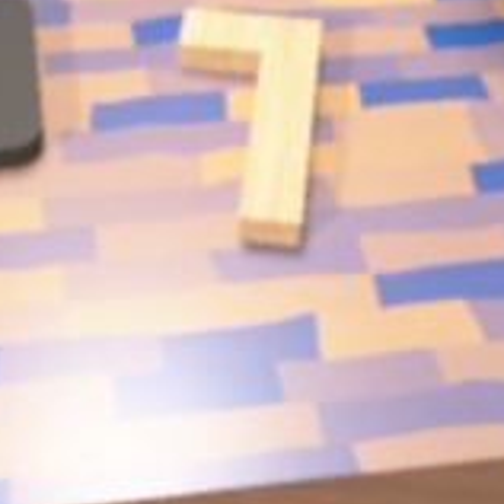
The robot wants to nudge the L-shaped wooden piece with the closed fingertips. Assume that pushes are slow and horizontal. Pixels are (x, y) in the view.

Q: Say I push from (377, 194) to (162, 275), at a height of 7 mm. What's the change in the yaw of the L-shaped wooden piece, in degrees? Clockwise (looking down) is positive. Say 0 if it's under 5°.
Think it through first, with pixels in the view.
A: In the view, it goes mostly left.
The center of mass is at (267, 102).
The push's line passes below the center of mass.
Pushing left, below the center of mass, turns it clockwise.
Answer: 28
